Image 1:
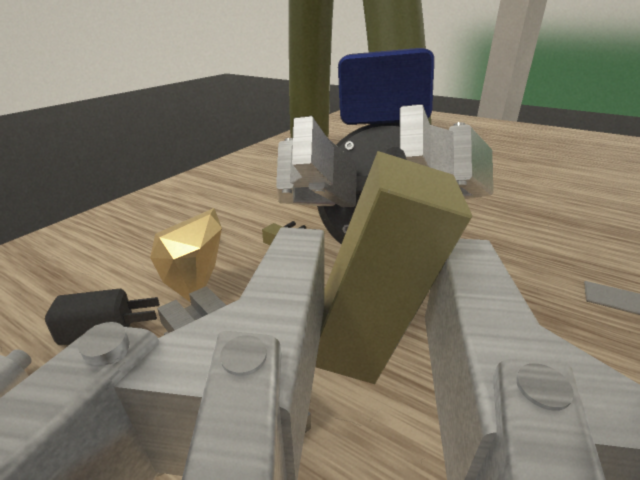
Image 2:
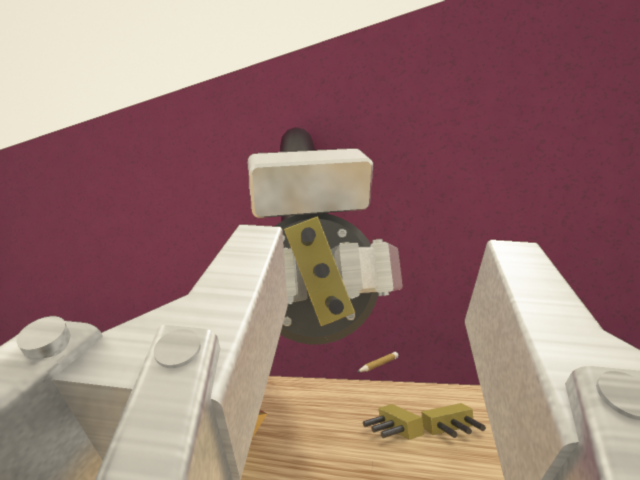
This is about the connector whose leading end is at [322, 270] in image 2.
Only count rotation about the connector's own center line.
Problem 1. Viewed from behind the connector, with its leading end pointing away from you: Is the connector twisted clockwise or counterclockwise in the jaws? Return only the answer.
Clockwise

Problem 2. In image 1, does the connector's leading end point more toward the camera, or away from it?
Away
